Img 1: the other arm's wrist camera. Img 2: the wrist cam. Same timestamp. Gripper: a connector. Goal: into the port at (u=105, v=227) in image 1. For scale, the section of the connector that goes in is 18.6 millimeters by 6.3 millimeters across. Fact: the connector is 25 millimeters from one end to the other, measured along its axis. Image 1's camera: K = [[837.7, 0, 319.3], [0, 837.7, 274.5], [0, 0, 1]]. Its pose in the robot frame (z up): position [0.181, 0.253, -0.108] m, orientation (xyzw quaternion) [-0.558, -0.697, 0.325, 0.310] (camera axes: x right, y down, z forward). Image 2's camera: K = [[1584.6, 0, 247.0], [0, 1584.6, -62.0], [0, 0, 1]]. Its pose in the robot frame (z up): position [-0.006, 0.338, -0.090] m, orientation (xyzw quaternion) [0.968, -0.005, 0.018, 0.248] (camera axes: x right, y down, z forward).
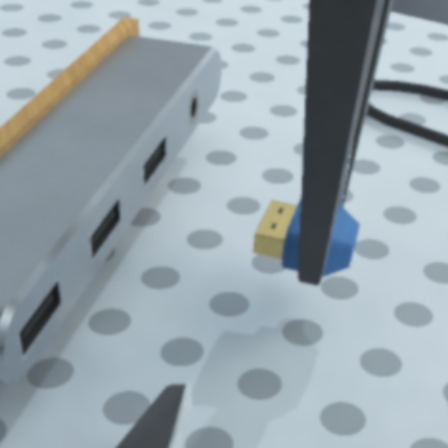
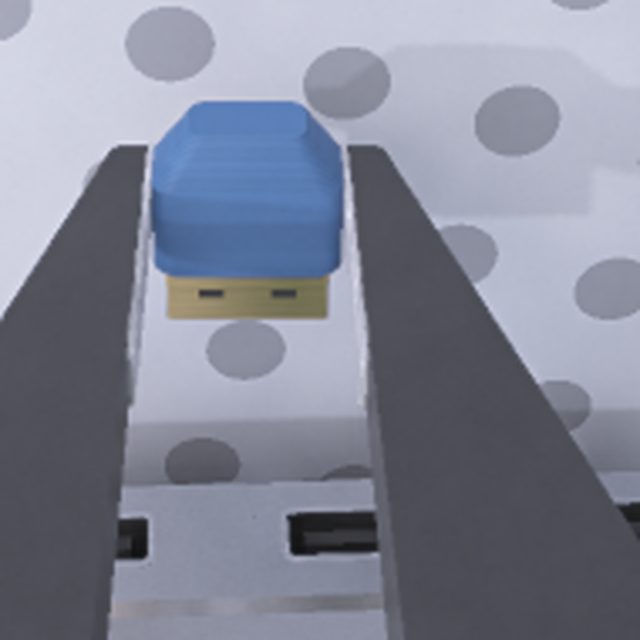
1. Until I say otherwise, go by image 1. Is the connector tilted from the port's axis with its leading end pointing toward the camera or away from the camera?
toward
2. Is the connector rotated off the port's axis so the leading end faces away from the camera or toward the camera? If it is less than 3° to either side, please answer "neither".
neither
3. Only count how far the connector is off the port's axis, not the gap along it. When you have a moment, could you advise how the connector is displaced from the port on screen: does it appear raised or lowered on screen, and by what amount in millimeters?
Raised, 7.2 mm
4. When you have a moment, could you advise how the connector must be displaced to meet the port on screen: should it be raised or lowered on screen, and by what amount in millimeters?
Lowered, 7.2 mm
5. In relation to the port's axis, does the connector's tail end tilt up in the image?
no
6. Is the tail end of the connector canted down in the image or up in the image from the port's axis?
down
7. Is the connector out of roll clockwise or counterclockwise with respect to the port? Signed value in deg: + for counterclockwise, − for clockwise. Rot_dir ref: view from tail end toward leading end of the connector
-2
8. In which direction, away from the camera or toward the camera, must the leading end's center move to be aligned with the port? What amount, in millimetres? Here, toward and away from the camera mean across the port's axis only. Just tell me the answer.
toward, 12.8 mm
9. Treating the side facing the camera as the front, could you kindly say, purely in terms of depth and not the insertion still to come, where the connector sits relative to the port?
Behind it
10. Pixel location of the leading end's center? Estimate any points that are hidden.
(262, 225)
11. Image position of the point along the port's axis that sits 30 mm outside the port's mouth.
(219, 246)
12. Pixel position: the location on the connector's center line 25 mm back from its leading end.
(354, 245)
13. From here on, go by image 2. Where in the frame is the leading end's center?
(247, 303)
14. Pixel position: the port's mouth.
(362, 532)
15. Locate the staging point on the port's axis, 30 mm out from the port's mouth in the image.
(371, 355)
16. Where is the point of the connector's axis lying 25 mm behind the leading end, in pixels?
(247, 120)
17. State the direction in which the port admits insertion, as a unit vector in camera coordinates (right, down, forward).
[0.00, 0.88, 0.48]
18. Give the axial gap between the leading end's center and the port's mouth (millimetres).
37.4 mm
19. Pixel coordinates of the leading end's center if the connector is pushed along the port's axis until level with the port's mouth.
(247, 526)
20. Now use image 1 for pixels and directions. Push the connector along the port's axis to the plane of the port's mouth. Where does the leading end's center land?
(127, 203)
